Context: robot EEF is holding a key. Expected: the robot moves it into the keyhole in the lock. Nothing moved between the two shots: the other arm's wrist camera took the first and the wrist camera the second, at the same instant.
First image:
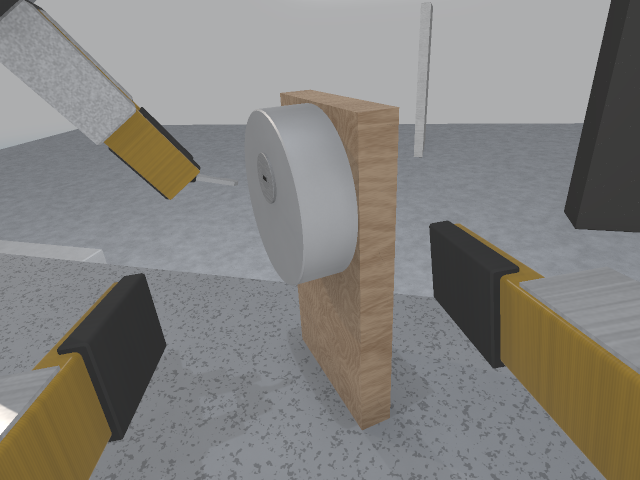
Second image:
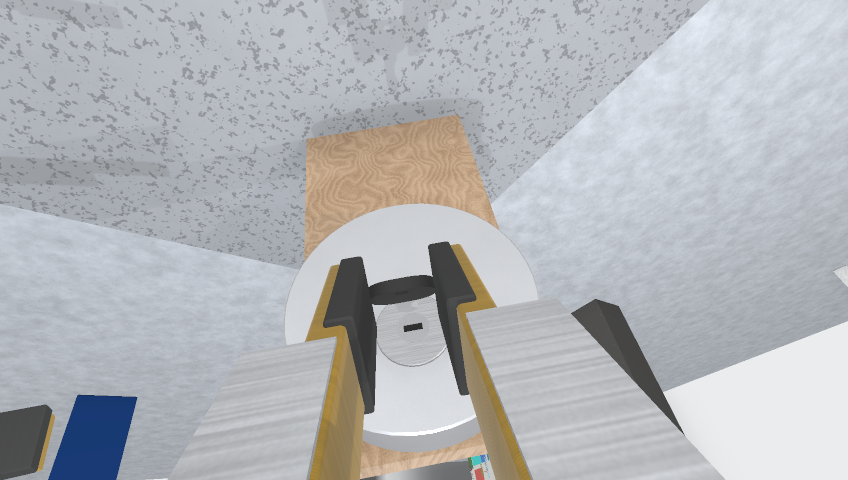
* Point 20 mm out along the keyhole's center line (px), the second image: [408, 304]
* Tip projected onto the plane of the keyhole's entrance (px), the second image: [413, 327]
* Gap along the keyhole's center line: 17.2 mm

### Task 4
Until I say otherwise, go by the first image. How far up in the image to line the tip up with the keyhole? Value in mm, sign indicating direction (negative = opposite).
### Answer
-0.2

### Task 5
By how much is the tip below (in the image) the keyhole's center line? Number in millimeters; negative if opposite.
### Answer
-0.2

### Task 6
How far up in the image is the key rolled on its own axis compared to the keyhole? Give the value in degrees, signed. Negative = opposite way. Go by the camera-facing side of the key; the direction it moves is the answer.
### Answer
0
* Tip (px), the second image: [409, 308]
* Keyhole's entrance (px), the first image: [264, 178]

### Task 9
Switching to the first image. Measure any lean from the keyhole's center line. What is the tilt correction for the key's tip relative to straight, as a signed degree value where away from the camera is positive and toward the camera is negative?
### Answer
-7°

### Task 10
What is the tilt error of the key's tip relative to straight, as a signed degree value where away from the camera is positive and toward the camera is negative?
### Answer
+7°
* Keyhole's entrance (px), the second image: [413, 327]

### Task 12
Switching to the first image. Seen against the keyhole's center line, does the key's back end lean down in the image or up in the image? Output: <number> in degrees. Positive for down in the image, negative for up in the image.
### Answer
-18
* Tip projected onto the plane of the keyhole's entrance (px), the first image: [264, 178]
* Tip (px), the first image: [237, 183]
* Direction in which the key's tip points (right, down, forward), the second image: [0.02, 0.30, 0.95]
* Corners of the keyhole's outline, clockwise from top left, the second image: [403, 325], [421, 322], [423, 328], [404, 332]
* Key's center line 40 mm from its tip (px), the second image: [400, 287]
